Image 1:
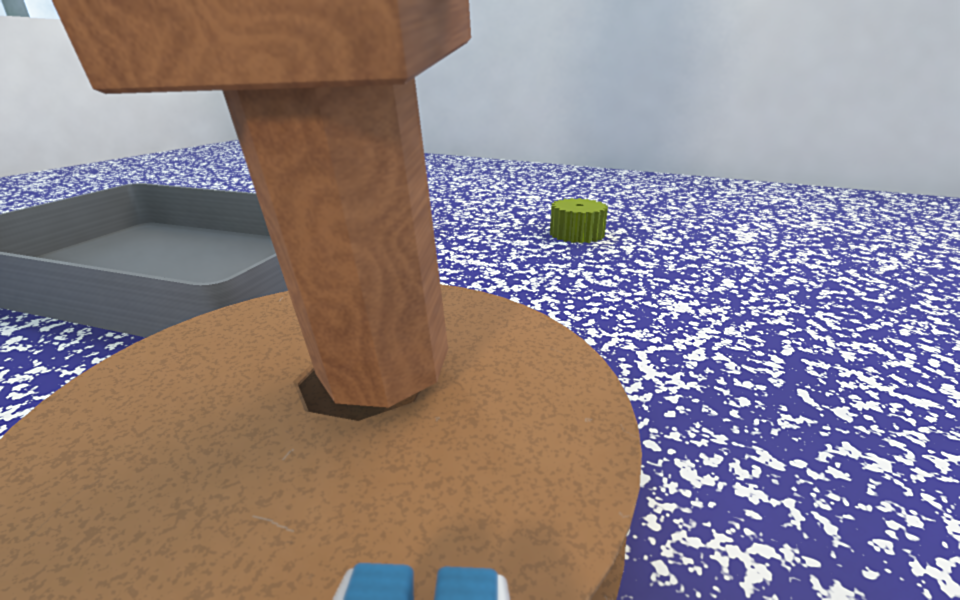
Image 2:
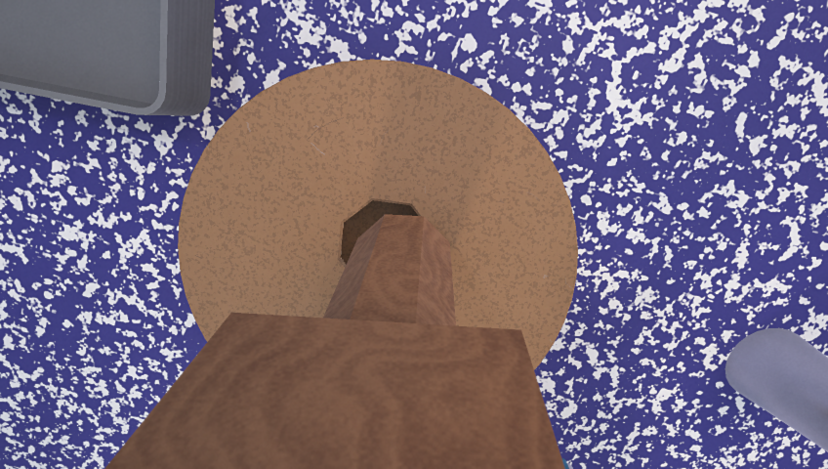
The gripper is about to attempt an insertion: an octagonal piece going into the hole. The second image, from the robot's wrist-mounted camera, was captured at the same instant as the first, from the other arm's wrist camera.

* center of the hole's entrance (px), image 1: x=364, y=375
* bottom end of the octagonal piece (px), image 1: x=383, y=361
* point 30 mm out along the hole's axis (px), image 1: x=352, y=286
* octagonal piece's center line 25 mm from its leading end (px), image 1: x=367, y=289
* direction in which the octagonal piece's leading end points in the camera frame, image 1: [0.06, 0.83, 0.56]
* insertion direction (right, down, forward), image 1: [0.00, 0.89, 0.45]
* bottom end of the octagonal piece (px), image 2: x=403, y=257
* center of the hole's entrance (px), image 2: x=386, y=247
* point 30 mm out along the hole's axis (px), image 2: x=379, y=273
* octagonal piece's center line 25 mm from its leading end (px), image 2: x=397, y=290
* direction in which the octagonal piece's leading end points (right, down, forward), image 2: [0.06, -0.40, 0.92]
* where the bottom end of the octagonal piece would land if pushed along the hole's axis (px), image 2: x=403, y=251
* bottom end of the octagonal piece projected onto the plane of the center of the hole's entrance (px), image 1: x=385, y=381
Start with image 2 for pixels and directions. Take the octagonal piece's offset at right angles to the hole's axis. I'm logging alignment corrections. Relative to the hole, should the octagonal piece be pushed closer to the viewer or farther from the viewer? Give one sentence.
It should be pushed closer to the viewer.
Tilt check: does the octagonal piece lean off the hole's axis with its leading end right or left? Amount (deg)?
1 deg right
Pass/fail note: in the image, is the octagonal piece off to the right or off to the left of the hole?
Off to the right
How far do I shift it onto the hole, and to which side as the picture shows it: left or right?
8 mm to the left
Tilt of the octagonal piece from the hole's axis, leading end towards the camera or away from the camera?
towards
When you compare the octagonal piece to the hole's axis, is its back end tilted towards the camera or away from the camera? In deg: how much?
8 deg away
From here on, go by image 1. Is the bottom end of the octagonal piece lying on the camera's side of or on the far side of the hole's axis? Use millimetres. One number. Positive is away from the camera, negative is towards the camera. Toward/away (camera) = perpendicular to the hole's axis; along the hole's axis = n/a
-5
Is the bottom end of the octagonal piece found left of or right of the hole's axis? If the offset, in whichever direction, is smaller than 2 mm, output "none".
right
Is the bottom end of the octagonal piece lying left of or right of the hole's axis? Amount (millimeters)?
6 mm right
